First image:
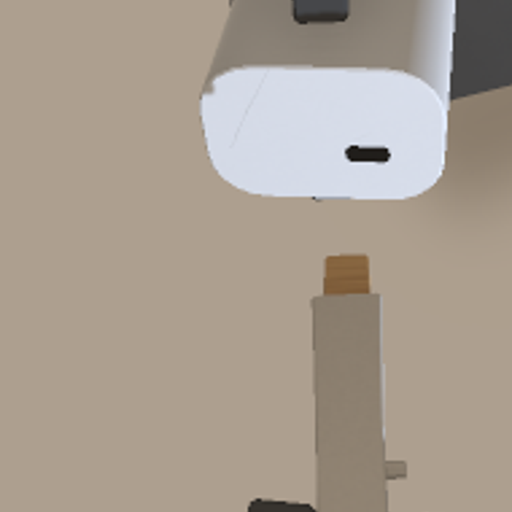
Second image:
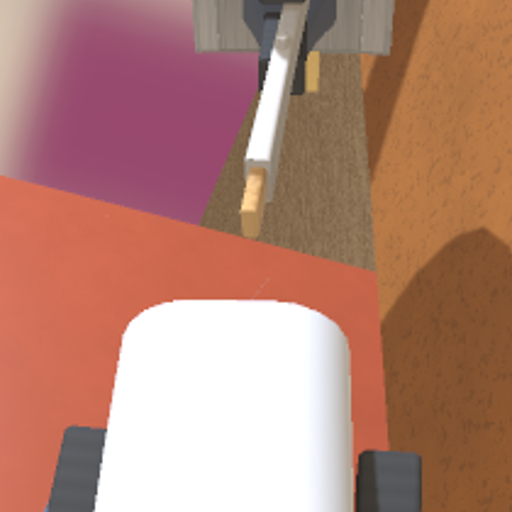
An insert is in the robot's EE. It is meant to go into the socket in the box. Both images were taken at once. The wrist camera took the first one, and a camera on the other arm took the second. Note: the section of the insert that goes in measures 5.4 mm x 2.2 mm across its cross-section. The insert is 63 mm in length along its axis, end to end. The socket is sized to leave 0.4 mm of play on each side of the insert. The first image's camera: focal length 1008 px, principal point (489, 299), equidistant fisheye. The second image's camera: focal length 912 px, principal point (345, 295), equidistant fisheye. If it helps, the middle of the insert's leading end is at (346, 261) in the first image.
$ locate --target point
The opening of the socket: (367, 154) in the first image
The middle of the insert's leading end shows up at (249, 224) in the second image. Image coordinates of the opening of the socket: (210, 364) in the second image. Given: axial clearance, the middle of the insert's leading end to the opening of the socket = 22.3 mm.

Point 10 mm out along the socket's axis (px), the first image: (360, 206)
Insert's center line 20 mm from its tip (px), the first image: (349, 389)
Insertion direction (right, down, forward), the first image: [0.01, -0.78, 0.63]
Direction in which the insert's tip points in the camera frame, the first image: [-0.11, -0.71, 0.69]
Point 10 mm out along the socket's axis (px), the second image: (217, 295)
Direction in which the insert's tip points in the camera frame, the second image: [-0.09, 0.81, -0.58]
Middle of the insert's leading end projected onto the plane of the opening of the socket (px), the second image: (238, 366)
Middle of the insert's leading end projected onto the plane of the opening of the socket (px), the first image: (364, 137)

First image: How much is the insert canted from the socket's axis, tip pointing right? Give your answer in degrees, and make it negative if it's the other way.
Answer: -6

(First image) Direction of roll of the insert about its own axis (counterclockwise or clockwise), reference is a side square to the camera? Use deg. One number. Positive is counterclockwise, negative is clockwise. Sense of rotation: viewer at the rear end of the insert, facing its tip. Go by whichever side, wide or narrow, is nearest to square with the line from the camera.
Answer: 3

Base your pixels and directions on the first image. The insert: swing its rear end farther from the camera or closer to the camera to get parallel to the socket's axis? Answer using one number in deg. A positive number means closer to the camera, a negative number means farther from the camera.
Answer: -7

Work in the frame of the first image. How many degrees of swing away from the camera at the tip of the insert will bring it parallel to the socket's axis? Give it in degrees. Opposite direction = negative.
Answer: -7

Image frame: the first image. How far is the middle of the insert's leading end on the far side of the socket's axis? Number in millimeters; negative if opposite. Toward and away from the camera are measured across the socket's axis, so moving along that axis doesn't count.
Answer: -3.0

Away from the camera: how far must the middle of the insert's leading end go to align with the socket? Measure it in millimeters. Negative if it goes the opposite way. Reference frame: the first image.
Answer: 3.0

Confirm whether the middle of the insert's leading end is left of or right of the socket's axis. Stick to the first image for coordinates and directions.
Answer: Left

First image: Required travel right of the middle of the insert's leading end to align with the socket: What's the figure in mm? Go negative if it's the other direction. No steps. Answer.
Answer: 0.7
